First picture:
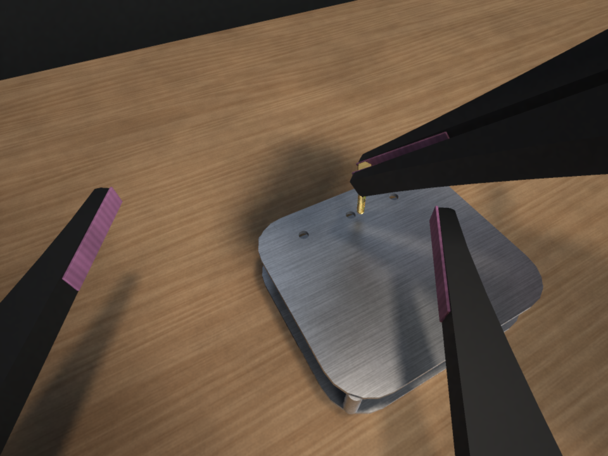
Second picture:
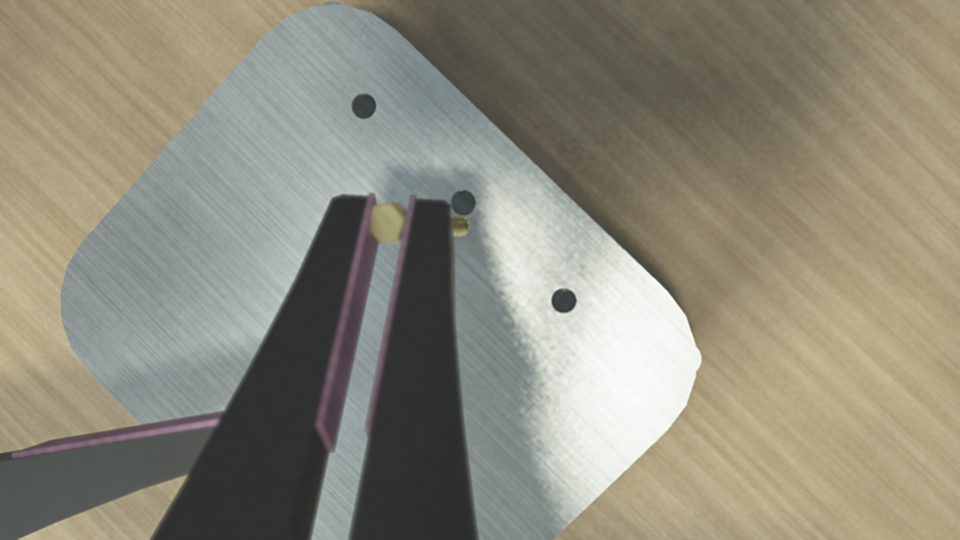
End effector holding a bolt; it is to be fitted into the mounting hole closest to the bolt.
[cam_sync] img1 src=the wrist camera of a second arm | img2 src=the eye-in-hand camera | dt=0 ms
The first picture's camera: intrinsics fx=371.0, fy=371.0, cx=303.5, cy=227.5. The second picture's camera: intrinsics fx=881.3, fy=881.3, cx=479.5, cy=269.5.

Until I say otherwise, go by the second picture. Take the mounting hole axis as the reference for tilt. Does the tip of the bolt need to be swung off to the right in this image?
No.

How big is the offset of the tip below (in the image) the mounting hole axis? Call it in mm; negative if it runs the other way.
3.5

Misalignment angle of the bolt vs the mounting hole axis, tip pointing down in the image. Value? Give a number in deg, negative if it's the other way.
2

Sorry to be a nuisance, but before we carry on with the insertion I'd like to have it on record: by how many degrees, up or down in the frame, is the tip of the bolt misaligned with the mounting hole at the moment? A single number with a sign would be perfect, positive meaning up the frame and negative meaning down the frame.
-2°
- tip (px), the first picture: (360, 211)
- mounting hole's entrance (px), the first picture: (350, 214)
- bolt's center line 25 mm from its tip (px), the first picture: (364, 171)
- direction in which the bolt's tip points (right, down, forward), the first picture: [0.08, 0.49, 0.87]
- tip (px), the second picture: (460, 226)
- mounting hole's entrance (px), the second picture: (463, 202)
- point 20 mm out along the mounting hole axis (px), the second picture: (441, 200)
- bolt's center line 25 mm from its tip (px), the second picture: (393, 223)
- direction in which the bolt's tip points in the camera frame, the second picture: [0.31, -0.03, 0.95]
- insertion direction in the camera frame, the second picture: [0.12, -0.06, 0.99]
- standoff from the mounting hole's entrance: 3.4 mm
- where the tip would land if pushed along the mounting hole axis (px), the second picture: (463, 226)
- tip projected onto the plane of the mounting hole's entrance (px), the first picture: (359, 216)
